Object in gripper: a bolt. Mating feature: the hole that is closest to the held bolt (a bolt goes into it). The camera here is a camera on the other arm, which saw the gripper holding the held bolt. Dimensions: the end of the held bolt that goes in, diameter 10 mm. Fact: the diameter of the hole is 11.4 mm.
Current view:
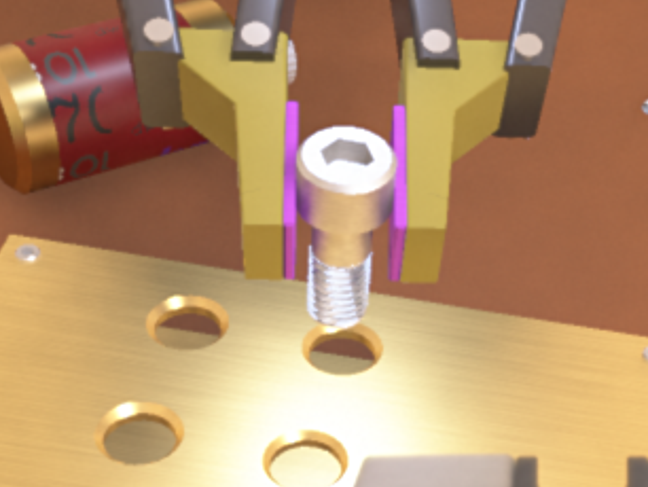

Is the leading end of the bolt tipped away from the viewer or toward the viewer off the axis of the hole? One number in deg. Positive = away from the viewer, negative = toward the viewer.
3.2
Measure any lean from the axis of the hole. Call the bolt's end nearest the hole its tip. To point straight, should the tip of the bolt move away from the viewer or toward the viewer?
toward
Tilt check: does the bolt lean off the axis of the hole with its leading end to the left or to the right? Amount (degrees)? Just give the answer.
1.2 degrees left
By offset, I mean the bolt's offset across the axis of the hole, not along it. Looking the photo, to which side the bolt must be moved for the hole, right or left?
Right
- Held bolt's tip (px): x=337, y=309
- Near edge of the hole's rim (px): x=341, y=370
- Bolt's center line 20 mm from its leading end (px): x=342, y=220
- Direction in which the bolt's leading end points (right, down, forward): [-0.14, 0.73, 0.67]
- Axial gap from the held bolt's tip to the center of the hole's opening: 8.8 mm
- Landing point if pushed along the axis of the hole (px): x=335, y=347
